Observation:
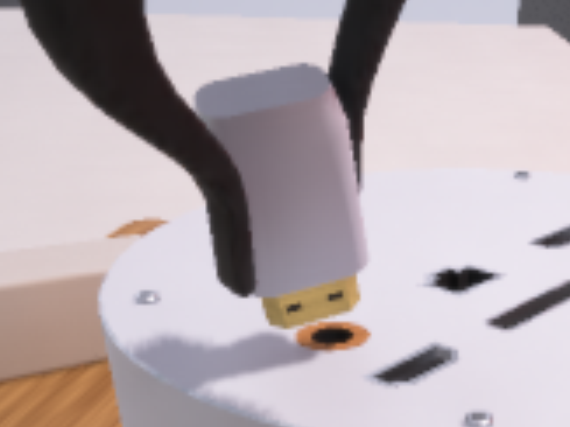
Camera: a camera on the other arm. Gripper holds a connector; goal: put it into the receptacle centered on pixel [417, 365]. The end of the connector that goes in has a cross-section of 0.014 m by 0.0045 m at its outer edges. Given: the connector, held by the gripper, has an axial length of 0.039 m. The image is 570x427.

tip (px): [314, 311]
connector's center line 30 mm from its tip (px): [277, 149]
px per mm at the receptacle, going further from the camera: 2.8
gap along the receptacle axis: 6.6 mm
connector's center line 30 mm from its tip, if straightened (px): [297, 104]
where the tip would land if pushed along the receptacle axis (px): [318, 351]
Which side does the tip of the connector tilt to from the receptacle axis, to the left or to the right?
right
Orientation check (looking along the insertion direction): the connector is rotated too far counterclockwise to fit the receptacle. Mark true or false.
False
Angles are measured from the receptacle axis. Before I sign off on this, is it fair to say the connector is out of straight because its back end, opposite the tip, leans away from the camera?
No
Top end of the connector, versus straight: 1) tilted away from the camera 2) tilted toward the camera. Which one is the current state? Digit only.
2
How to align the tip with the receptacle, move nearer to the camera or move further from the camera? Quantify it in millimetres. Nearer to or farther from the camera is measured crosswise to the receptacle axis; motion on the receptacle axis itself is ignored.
nearer, 6.4 mm
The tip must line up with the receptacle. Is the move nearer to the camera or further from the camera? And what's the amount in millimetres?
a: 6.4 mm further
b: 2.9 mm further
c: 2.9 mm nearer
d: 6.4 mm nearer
d
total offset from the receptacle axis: 16.1 mm
